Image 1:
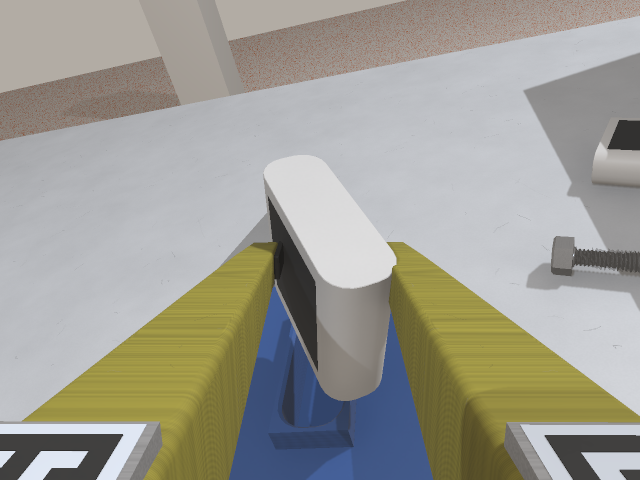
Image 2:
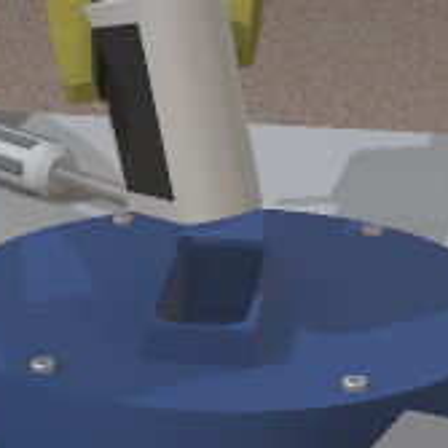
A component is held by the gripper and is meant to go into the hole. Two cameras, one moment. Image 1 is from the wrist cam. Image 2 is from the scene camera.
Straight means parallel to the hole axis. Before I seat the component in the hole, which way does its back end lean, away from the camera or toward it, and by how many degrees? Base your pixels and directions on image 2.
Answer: Away from the camera, by 8.5 degrees.
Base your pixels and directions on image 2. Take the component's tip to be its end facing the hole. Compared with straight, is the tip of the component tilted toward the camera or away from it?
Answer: The tip is tilted 8.5° toward the camera.
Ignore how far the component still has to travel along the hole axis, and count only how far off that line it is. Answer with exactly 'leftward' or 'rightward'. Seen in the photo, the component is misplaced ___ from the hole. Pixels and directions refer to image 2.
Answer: leftward
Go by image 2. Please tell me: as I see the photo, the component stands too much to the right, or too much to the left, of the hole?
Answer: Too much to the left
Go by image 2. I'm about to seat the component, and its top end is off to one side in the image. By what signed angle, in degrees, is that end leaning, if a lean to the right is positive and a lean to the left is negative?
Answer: -12.5°
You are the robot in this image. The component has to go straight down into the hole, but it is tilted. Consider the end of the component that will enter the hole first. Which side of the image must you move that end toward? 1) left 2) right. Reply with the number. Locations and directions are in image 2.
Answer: 1
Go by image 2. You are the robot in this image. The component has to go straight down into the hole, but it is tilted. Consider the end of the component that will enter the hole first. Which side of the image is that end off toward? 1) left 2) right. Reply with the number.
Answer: 2
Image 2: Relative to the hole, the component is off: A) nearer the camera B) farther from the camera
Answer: B
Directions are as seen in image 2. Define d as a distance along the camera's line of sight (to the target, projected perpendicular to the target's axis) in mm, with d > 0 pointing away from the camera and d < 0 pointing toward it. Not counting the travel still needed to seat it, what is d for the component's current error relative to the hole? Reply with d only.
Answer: 4.1
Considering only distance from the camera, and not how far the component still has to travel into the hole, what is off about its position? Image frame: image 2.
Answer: It is too far from the camera
